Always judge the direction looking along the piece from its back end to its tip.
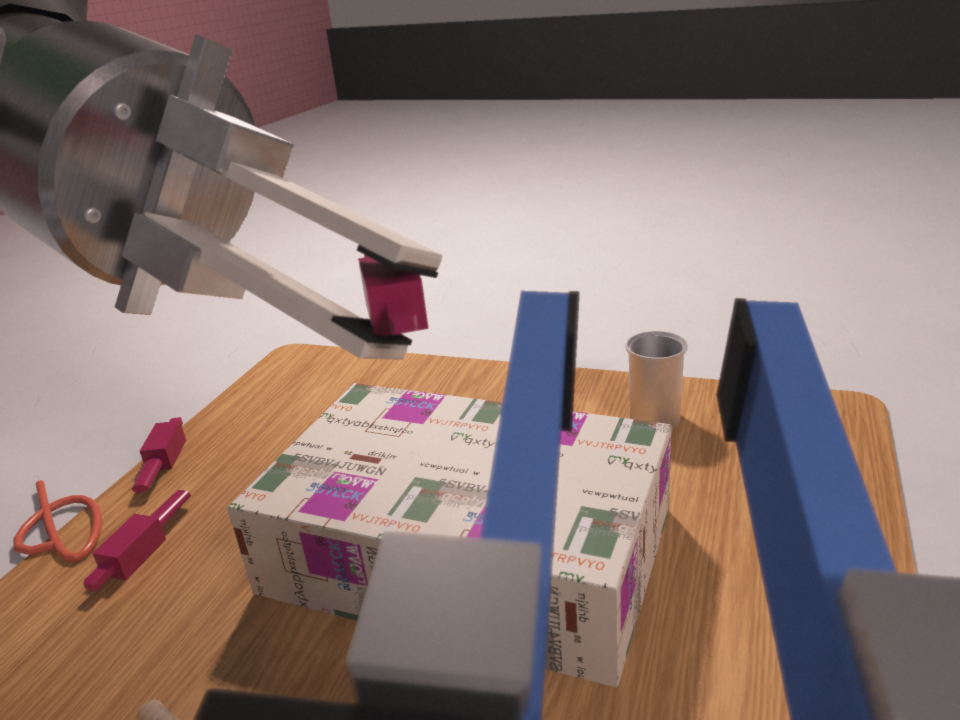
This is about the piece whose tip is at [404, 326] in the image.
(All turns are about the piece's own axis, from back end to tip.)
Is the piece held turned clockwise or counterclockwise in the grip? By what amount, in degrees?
29.4 deg clockwise
